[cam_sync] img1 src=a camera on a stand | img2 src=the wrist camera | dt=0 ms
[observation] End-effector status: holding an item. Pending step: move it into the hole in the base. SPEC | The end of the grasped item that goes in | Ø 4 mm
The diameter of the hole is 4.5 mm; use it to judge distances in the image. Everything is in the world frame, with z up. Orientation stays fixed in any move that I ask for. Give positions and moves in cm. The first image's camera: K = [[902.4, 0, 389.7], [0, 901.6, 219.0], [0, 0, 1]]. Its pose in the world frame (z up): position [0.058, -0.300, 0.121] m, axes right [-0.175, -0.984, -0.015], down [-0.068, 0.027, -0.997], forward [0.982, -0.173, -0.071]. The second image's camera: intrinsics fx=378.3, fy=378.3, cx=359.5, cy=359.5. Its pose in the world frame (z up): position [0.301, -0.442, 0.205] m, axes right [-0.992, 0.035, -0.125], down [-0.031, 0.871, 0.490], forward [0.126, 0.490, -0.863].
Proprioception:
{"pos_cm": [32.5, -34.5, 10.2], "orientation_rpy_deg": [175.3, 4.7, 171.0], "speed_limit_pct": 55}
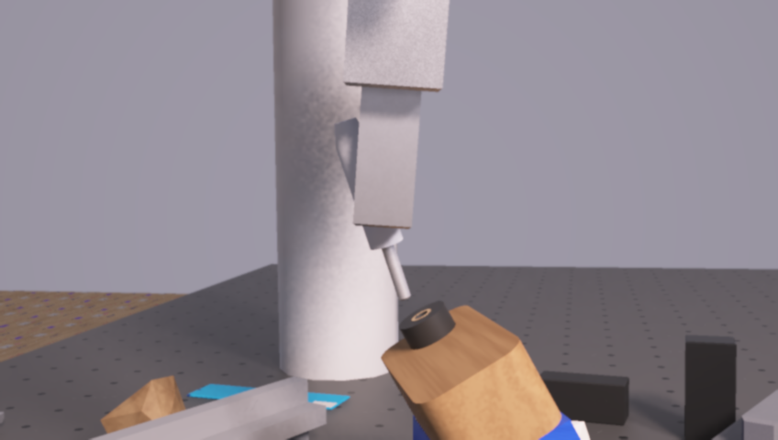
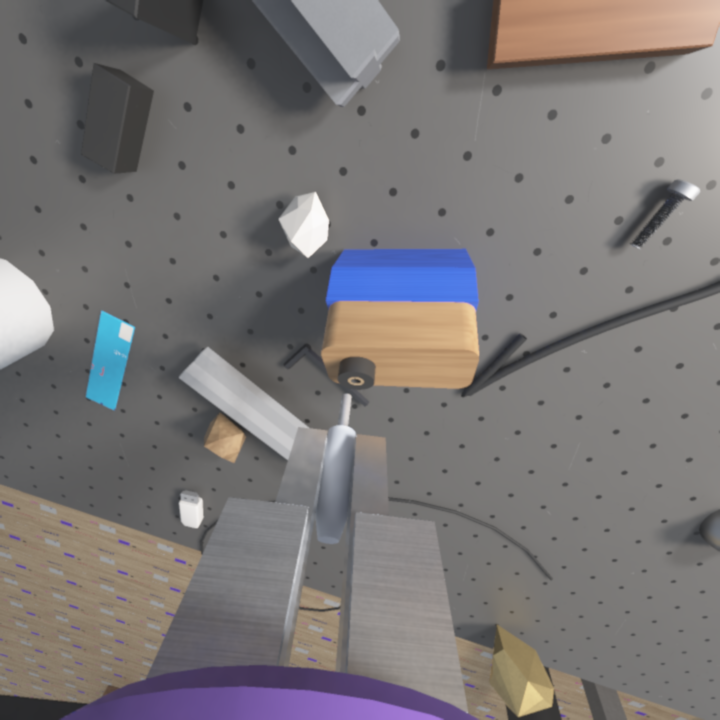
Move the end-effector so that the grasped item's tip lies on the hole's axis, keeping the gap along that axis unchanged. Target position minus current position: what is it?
[-0.3, -0.1, 0.1]
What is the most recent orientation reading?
[175.3, 4.7, 171.0]
